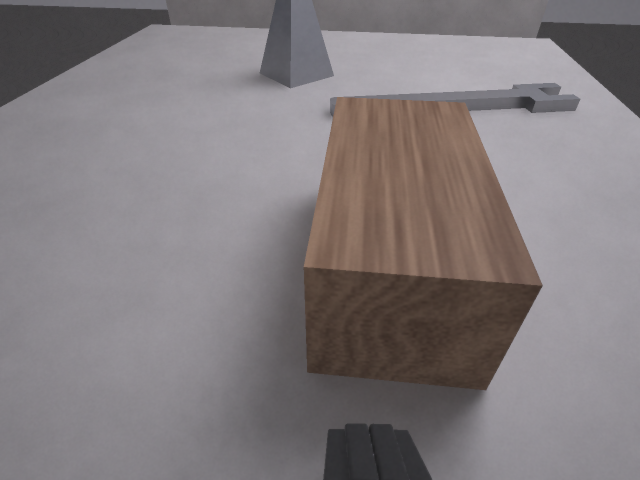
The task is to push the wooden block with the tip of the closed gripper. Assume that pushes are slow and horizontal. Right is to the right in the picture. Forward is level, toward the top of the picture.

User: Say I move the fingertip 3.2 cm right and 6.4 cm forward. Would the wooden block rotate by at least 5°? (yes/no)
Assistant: yes

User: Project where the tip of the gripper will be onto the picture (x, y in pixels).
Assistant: [446, 252]

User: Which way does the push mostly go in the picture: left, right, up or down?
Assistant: up

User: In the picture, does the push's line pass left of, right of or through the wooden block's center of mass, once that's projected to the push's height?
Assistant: Right of it

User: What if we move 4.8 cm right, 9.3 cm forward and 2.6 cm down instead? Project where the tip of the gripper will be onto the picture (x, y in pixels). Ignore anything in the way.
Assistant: [454, 251]

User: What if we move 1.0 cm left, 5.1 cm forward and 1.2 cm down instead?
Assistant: [321, 305]

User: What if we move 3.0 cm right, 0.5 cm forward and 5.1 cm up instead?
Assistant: [614, 272]

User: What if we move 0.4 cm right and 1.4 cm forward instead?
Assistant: [378, 396]

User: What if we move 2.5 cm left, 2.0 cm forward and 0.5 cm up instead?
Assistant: [259, 361]
